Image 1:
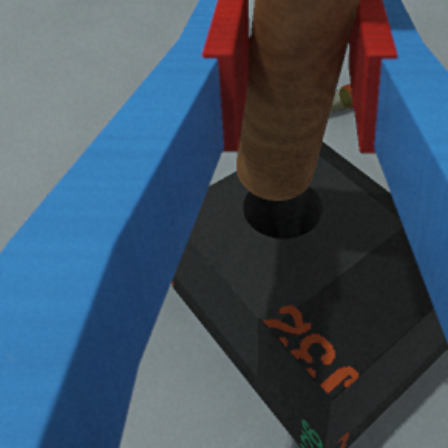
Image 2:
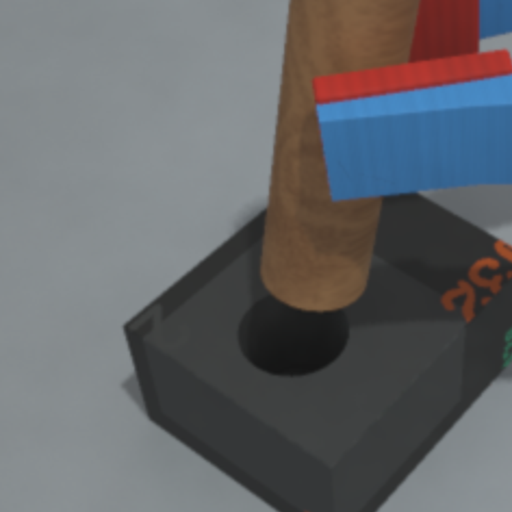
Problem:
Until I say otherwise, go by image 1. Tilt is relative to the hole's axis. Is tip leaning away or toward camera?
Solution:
away

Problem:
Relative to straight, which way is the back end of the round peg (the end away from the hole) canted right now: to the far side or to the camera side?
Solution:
Camera side

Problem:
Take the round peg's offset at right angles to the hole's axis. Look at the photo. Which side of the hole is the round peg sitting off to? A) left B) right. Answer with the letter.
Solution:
A

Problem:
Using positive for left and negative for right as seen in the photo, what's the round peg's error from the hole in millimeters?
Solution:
+3.0 mm

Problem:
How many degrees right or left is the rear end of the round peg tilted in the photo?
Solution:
5° right.

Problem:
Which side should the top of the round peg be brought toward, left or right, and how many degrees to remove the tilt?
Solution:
Left, 5°

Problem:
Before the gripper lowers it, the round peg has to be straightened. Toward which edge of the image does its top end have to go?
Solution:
Left

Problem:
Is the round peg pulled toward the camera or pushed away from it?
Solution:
pulled

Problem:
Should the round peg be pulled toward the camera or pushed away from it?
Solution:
pushed

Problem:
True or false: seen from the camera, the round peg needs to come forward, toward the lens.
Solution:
False
